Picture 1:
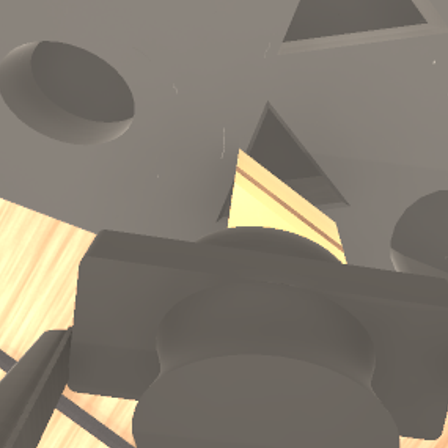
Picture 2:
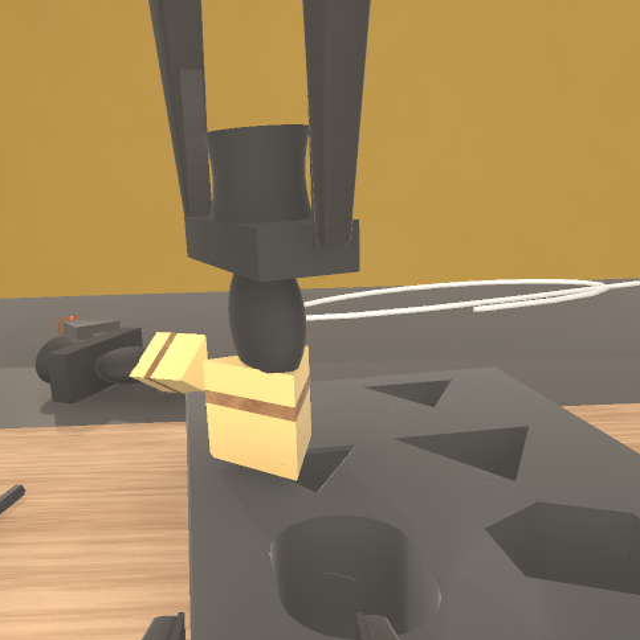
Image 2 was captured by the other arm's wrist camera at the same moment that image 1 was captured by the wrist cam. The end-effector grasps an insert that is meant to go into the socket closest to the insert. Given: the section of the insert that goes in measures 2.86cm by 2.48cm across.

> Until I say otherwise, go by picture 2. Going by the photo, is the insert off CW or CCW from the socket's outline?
It's off 14° CCW.
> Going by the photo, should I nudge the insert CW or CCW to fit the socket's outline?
Nudge it 14° CW.
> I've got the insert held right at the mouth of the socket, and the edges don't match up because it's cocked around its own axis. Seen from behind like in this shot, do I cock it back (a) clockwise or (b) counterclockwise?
a
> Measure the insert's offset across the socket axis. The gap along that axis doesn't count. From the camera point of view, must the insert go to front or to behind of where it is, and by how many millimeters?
To behind, 1.1 mm
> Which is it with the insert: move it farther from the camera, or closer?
Move it farther from the camera, 1.1 mm.
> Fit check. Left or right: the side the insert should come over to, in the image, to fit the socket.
Right
